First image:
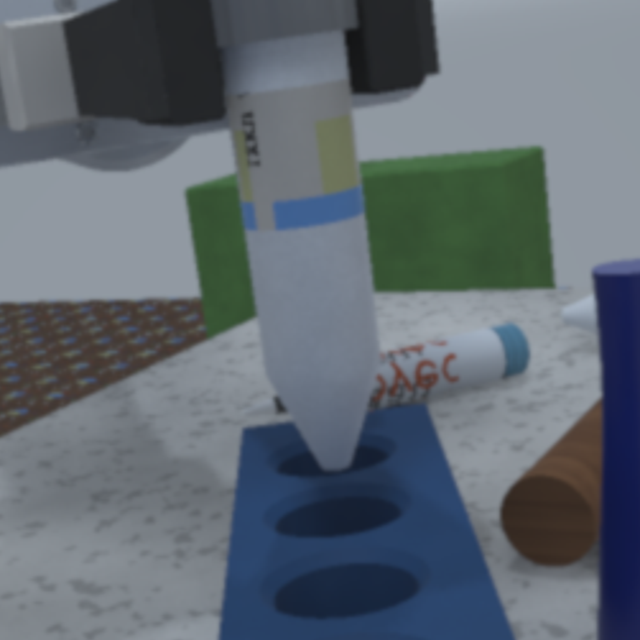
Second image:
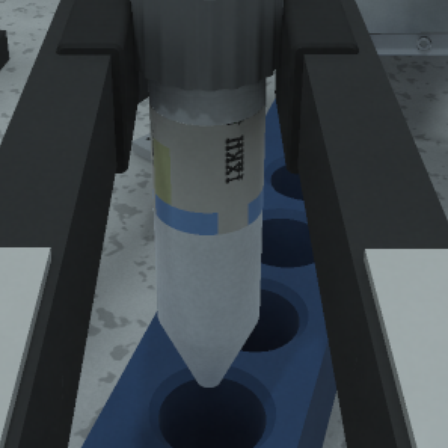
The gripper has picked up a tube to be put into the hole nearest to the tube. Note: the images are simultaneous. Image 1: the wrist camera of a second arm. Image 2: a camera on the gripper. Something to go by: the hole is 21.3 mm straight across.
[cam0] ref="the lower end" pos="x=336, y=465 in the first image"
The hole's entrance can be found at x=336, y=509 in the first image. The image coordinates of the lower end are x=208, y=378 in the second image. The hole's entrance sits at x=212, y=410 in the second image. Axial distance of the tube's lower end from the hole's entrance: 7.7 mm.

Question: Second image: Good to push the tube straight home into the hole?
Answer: Yes. It's lined up and straight, so guide it straight in.
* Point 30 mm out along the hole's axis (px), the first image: x=313, y=334
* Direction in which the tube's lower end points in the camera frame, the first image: [0.14, 0.95, 0.27]
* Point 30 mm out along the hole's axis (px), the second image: x=212, y=289
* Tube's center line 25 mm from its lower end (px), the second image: x=208, y=275
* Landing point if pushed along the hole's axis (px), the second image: x=208, y=407
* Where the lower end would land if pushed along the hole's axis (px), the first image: x=341, y=509
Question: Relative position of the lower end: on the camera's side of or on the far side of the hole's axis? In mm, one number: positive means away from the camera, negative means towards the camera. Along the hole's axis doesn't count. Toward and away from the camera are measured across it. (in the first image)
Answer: -0.4
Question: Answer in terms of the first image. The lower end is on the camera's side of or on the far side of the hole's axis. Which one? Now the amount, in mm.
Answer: 0.4 mm to the camera's side
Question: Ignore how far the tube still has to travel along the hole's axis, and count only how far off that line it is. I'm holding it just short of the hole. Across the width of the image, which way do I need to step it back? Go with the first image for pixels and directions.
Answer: To the left.
